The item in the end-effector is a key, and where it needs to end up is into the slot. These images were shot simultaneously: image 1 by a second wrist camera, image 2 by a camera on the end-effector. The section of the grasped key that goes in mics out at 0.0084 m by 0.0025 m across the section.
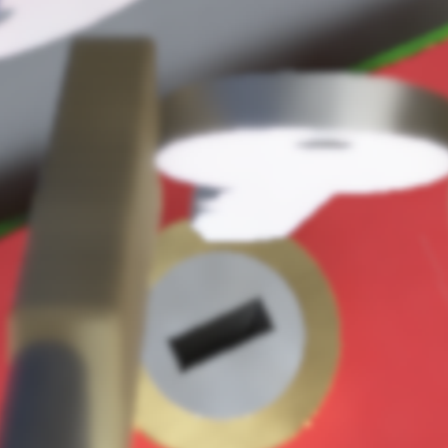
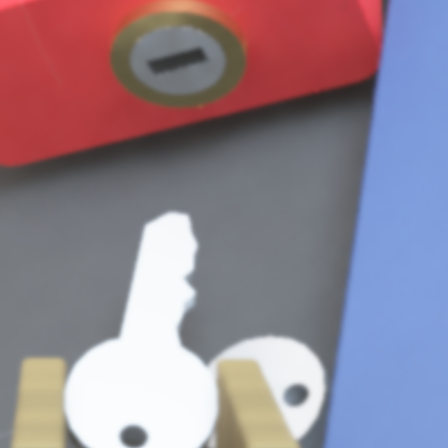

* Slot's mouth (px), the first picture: [221, 334]
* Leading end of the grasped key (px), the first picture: [222, 222]
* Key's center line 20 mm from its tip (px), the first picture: [271, 172]
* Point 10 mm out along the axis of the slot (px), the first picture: [228, 312]
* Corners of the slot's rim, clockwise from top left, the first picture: [164, 339], [260, 295], [277, 330], [181, 375]
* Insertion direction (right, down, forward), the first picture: [-0.10, 0.40, 0.91]
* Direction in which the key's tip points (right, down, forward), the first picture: [-0.20, 0.34, 0.92]
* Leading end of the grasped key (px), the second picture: [178, 220]
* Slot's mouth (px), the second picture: [177, 61]
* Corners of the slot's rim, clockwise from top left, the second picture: [145, 61], [201, 46], [209, 61], [154, 75]
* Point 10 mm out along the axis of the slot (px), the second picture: [174, 109]
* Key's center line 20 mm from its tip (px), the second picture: [156, 331]
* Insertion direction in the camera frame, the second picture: [0.10, -0.77, 0.63]
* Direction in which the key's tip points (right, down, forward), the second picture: [0.20, -0.72, 0.66]
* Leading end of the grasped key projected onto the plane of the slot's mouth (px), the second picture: [187, 77]
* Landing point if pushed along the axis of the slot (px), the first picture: [201, 295]
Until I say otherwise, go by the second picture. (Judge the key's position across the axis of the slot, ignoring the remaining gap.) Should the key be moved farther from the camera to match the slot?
No
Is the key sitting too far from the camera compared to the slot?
Yes
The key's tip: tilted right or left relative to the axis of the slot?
Right
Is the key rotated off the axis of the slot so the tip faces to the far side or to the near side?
Far side
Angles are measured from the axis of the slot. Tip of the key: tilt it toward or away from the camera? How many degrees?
Toward, 3°
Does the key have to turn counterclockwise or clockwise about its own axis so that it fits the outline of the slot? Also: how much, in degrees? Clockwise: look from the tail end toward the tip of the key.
26° counterclockwise
